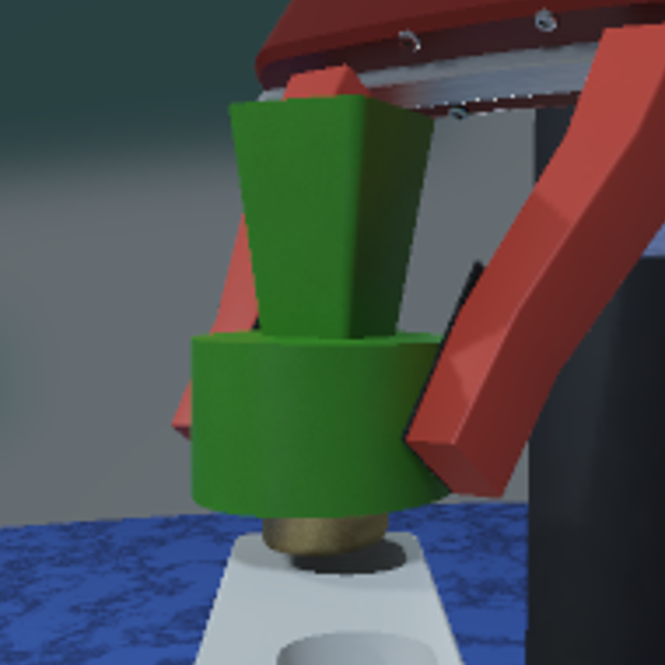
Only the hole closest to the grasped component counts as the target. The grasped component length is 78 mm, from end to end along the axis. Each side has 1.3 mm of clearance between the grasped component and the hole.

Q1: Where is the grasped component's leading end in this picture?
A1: [326, 539]
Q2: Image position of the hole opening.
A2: [347, 554]
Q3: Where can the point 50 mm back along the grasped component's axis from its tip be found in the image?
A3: [331, 264]
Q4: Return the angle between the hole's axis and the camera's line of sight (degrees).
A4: 77°
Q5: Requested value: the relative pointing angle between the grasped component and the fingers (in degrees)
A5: 36°
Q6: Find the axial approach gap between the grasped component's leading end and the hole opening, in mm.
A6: 2.0 mm
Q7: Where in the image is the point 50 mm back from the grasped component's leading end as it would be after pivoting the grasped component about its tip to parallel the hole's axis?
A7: [322, 264]
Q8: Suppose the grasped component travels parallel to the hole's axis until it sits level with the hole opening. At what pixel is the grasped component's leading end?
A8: [326, 550]
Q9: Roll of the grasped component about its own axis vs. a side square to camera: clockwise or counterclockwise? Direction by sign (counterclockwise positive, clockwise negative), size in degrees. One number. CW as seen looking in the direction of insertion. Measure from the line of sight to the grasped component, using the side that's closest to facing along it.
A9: -28
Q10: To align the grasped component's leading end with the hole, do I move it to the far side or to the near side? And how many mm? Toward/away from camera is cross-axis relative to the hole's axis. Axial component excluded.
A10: Hard to tell from this view: somewhere between 12.0 mm to the near side and 0.0 mm. A closer look or another angle would help.
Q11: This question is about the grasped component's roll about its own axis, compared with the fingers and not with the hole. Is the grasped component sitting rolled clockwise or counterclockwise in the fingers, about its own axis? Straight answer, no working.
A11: Counterclockwise
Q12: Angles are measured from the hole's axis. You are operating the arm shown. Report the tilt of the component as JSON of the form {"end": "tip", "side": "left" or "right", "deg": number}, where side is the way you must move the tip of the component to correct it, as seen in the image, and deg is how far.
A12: {"end": "tip", "side": "right", "deg": 2}
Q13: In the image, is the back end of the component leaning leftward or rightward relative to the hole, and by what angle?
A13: Rightward, 2°
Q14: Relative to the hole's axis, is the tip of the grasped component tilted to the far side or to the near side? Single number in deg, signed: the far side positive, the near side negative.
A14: 1
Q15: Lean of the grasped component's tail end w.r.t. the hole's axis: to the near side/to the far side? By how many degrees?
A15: Near side, 1°
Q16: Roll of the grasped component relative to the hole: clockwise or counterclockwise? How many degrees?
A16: Clockwise, 29°
